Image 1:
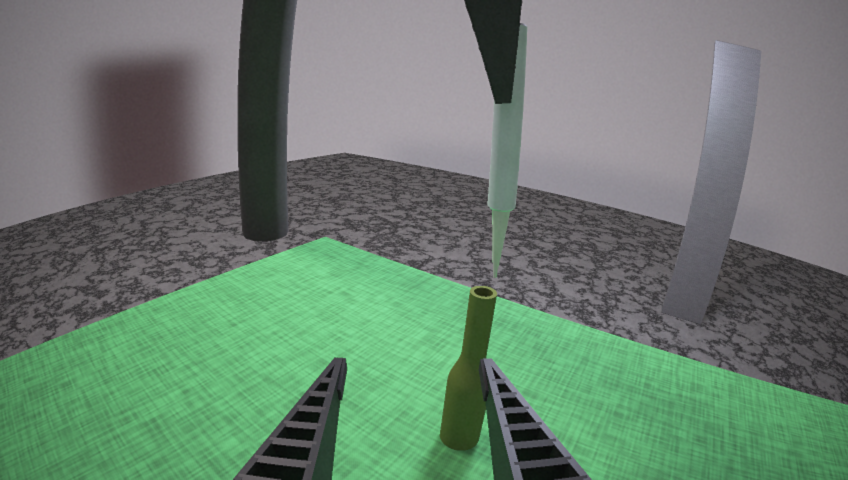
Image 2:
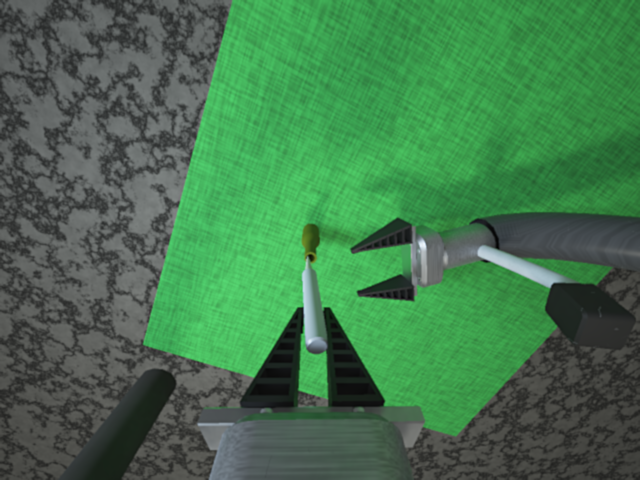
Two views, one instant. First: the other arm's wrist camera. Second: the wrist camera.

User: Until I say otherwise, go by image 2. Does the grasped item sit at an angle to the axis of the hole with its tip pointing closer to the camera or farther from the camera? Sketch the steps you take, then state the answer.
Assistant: If it were straight, the grasped item would be seen about 23° from end-on
It's seen about 25° from end-on
Its rear end leans 25 - 23 = 2° farther from the camera, so its tip points closer to the camera
Answer: Closer
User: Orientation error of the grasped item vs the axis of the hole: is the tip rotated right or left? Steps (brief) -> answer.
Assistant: Tip at [307, 257]
50 mm back along its center line: [310, 284]
If it were straight, that would be at [306, 281]
The difference has a component of 4.0 px right
At about 1.27 px/mm, that's 4.0 / 1.27 = 3.1 mm
Its rear end leans asin(3.1 / 50) = 4° that way, so its tip points left
Answer: Left
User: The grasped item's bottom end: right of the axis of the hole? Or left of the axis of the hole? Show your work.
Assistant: Tip at [307, 257], hole at [310, 258]
Gap along the axis ≈ 7.2 mm
Pushed straight in, it lands at [307, 254]
Its miss has a component of 2.7 px left
Scale that way ≈ 0.97 px/mm
Offset = 2.7 / 0.97 = 2.8 mm
Answer: Left
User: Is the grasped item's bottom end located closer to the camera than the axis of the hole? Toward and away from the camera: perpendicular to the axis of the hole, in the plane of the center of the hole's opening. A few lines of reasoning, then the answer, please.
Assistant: Image 2: tip at [307, 257], hole at [310, 258]
Image 1: tip at [494, 276], hole at [483, 292]
Let g be the gap along the axis, d the offset away from image 2's camera, and s the offset to the right in image 2
s ≈ -2.8 mm
In image 2 it looks -0.9 mm out along the axis: 0.39 g + 0.92 d + 0.01 s = -0.9
In image 1 it looks 7.7 mm out along the axis: 0.89 g - 0.45 s = 7.7
Solving: g = 7.2 mm, d = -4.0 mm
Answer: Yes
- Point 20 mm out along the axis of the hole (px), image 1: [489, 252]
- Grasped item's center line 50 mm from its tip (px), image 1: [504, 172]
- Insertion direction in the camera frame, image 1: [-0.07, 0.93, 0.35]
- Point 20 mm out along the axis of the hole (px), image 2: [310, 266]
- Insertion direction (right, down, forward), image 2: [-0.03, -0.32, 0.95]
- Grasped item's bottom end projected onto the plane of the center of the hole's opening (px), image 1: [492, 290]
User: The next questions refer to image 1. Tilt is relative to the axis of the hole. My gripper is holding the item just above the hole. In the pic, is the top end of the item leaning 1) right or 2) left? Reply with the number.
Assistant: 2
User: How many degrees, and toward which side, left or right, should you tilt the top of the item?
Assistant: 2 degrees, right
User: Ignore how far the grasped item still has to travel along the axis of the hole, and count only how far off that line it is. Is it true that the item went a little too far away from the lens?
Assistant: Yes
